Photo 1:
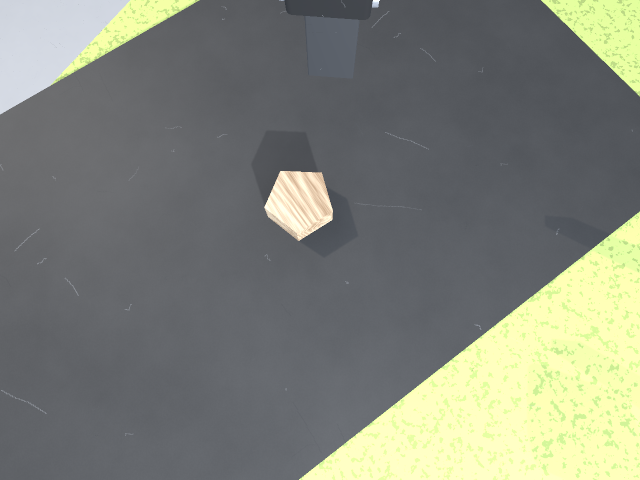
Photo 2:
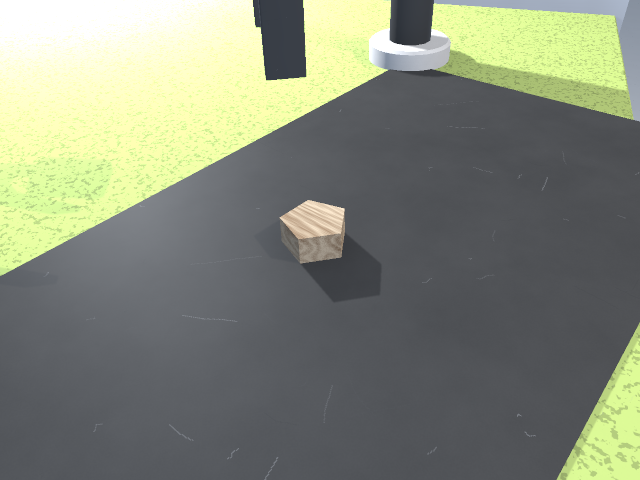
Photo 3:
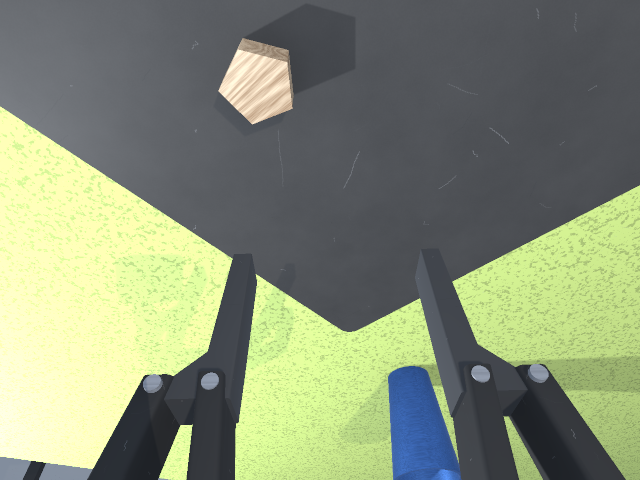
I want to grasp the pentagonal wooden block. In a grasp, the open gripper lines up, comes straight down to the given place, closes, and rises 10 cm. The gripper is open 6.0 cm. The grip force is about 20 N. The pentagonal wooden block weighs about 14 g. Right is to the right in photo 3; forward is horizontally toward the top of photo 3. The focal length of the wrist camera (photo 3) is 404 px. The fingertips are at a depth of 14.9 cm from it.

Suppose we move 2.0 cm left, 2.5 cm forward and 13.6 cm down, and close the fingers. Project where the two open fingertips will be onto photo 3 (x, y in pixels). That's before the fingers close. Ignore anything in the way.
(238, 66) and (343, 63)

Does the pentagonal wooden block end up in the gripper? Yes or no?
No

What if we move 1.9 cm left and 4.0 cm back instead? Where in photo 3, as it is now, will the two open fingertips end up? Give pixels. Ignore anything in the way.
(221, 332) and (359, 328)

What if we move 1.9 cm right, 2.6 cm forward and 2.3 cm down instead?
(304, 174) and (467, 169)

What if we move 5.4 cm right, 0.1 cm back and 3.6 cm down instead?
(386, 208) and (523, 204)

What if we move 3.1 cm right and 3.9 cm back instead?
(337, 328) and (475, 325)

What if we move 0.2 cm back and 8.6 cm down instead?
(271, 152) and (385, 149)

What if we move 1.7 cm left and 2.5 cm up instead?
(194, 324) and (380, 319)

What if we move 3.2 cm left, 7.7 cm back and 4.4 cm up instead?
(187, 474) and (331, 470)

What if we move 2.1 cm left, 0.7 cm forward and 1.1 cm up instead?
(186, 278) and (366, 273)
